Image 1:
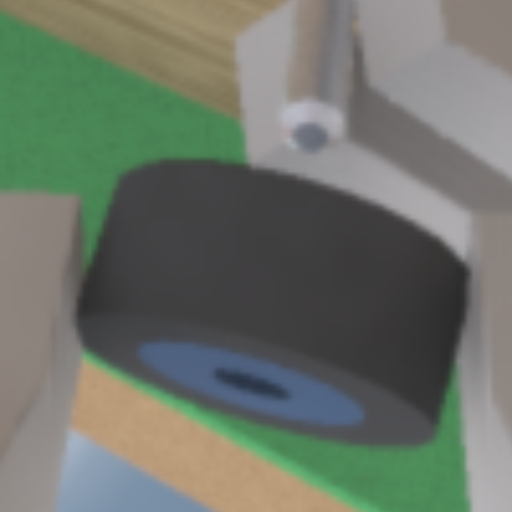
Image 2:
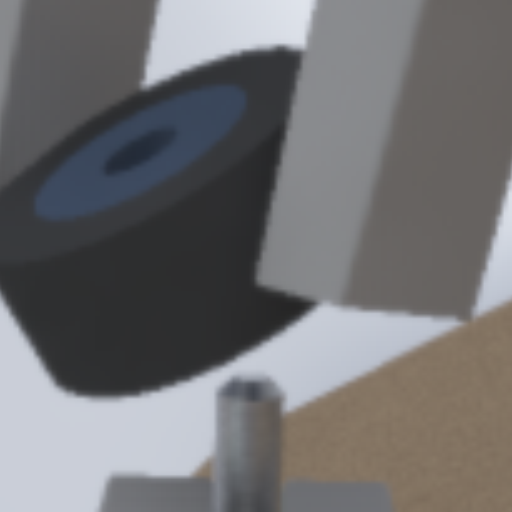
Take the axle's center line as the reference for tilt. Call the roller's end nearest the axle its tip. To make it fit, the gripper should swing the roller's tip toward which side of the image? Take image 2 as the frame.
Left

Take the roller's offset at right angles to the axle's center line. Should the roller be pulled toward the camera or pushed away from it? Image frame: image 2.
pushed

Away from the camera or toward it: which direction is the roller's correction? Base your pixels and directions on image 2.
Away from the camera.

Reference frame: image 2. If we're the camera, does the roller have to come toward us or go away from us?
away from us

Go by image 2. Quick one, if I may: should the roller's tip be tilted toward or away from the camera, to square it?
Toward

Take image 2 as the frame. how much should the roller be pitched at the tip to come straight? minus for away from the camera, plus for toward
+15°

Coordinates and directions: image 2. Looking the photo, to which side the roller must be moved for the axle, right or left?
Right
